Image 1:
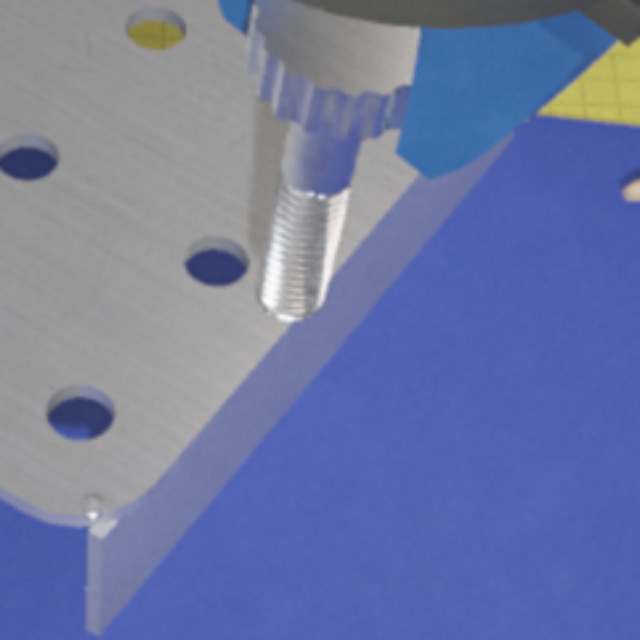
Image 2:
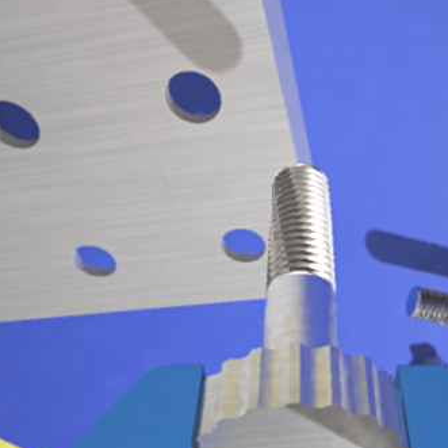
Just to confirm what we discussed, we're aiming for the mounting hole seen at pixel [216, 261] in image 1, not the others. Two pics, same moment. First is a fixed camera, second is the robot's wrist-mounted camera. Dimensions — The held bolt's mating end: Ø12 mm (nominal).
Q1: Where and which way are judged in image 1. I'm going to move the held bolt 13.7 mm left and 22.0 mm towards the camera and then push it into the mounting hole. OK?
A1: No. That move goes the wrong way. Tilt the held bolt's tail end 2° left, pivoting on its tip. Move the held bolt 13.7 mm left and 22.0 mm away from the camera. Then push it straight in.
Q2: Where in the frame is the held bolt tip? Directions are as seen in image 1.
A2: (288, 295)
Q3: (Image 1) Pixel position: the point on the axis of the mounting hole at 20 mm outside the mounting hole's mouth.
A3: (224, 184)
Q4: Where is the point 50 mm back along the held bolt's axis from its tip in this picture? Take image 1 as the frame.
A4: (337, 81)
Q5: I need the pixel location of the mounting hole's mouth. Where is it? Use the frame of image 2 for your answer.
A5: (193, 98)
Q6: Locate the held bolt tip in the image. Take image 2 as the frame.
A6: (300, 185)
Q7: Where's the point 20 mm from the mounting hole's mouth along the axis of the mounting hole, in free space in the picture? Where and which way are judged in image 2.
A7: (175, 149)
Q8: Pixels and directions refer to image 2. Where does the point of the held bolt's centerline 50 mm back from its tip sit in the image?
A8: (300, 388)
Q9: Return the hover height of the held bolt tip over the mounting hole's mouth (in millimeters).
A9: 18.3 mm
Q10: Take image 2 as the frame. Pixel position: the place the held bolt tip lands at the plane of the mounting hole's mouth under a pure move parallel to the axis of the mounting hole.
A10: (304, 137)
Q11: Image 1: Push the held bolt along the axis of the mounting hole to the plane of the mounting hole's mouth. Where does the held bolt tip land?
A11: (277, 362)
